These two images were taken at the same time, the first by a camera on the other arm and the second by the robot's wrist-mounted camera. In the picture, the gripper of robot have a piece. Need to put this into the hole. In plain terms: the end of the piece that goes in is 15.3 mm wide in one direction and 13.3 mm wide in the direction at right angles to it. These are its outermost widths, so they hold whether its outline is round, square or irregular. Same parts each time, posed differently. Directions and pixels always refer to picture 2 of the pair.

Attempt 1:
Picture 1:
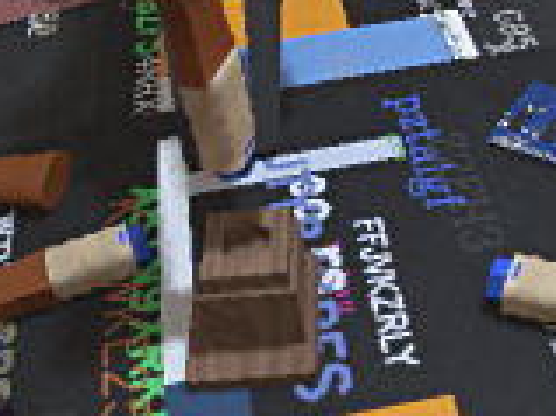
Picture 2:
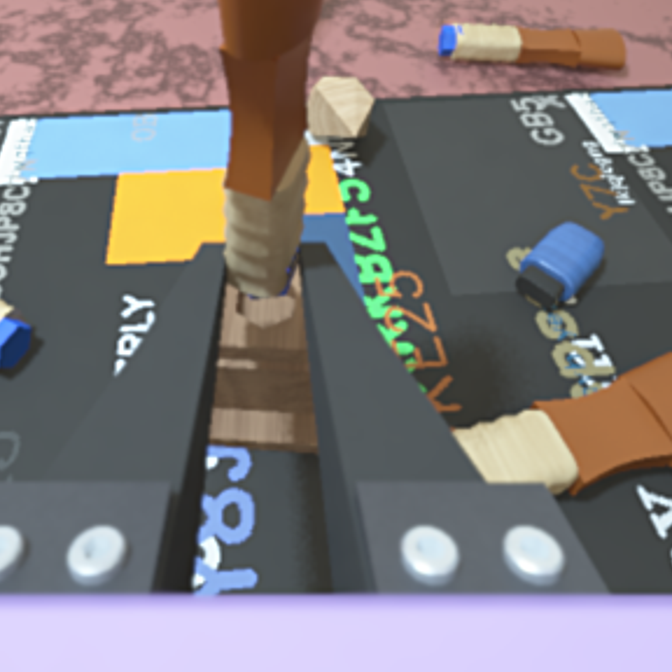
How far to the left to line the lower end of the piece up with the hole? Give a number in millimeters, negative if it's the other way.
-0.5

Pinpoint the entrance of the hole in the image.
(265, 299)

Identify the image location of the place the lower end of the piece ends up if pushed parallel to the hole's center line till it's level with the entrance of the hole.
(263, 329)

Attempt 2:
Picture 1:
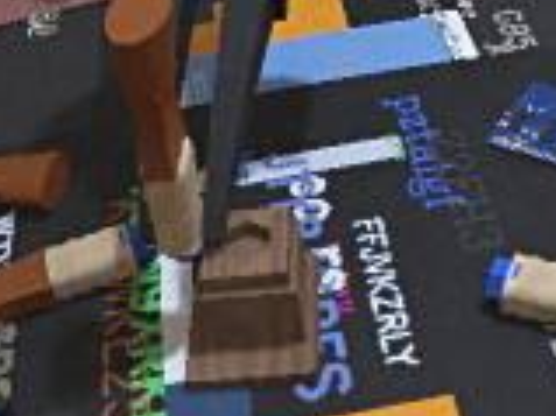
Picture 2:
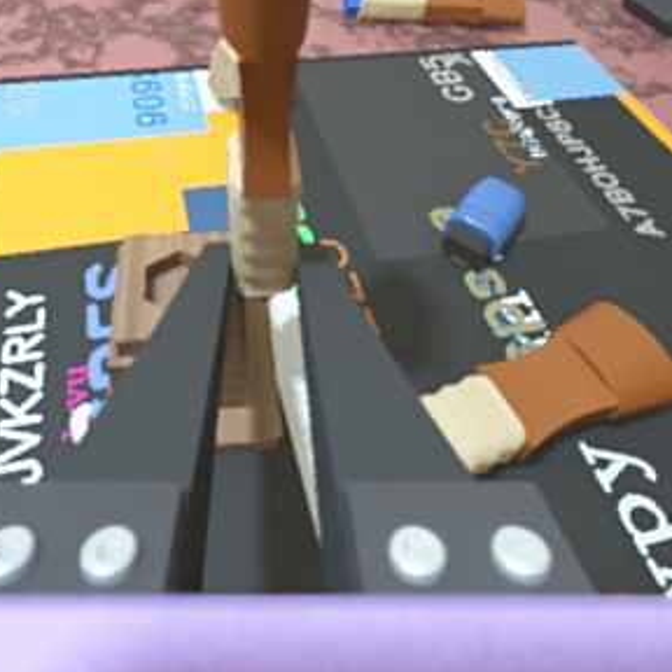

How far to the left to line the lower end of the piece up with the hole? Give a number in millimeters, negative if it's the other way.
19.0

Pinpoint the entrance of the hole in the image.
(179, 281)

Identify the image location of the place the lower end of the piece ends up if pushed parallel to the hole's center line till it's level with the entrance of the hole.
(263, 277)

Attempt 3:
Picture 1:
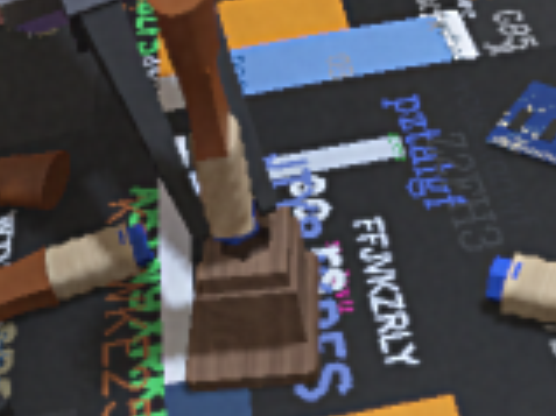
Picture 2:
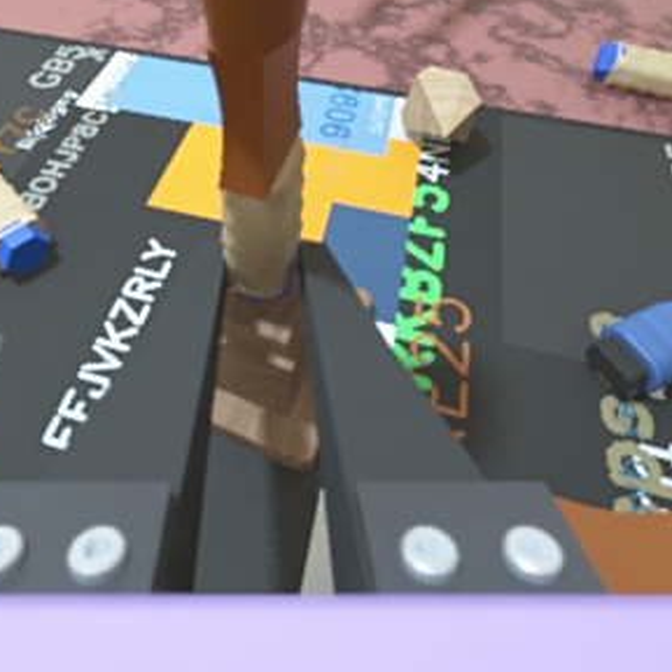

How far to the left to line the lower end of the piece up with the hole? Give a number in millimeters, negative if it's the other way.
1.6

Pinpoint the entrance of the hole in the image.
(258, 274)

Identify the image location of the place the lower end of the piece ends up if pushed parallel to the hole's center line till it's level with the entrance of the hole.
(265, 284)

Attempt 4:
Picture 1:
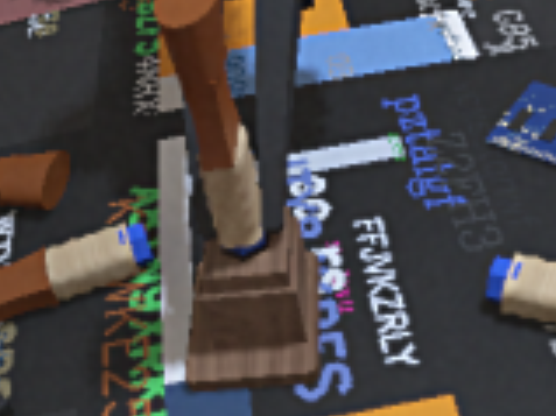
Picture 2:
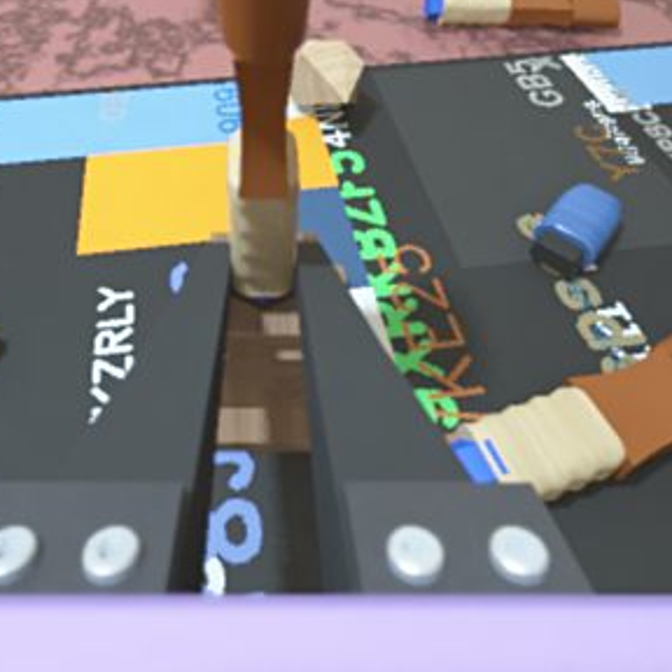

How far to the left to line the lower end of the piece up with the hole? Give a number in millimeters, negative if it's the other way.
0.0

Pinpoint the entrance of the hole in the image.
(263, 279)

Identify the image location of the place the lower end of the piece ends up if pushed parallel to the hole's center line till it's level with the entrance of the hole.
(263, 279)
